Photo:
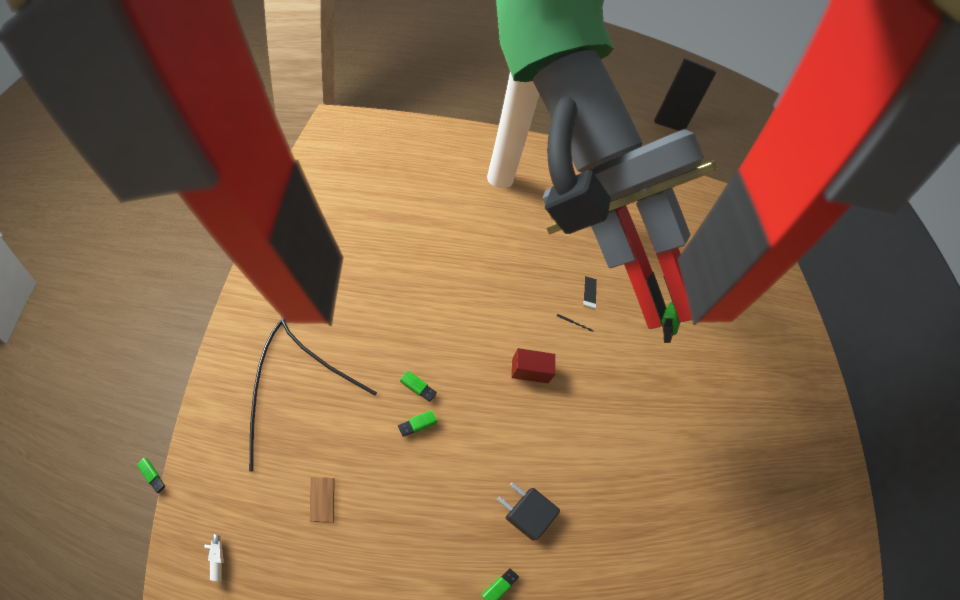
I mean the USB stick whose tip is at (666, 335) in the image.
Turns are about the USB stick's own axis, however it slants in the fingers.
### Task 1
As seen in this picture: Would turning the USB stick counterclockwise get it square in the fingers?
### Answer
Yes

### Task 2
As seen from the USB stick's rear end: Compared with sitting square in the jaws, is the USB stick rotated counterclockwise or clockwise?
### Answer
Counterclockwise
